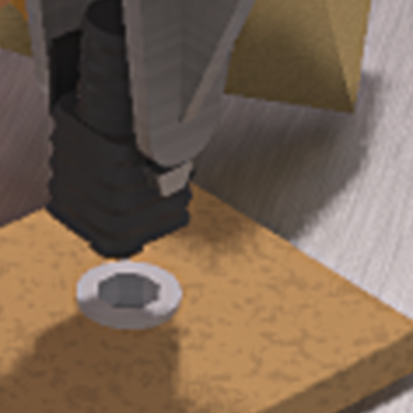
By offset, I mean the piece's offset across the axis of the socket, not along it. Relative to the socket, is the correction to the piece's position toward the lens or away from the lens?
Away from the lens
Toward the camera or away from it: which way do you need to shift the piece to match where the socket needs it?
Away
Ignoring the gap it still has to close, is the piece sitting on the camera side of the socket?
Yes
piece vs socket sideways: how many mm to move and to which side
3 mm, right
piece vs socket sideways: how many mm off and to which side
3 mm, left
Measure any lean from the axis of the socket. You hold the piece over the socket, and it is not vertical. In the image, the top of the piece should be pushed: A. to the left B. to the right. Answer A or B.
A
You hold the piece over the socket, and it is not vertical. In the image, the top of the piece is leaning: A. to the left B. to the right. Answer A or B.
B
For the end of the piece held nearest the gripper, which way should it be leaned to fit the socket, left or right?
left
